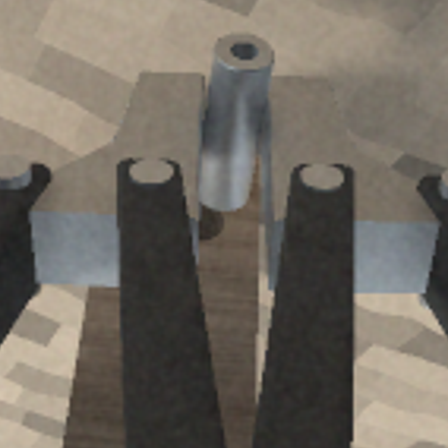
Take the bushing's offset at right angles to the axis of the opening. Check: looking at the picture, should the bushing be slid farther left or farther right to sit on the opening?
Farther left
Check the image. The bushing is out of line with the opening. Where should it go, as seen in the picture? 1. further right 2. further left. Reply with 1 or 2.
2
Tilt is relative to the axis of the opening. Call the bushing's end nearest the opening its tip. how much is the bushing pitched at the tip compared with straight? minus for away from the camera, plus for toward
-2°
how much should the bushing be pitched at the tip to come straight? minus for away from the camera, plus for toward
+2°
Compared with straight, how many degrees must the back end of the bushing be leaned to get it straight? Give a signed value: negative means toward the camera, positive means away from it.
+2°
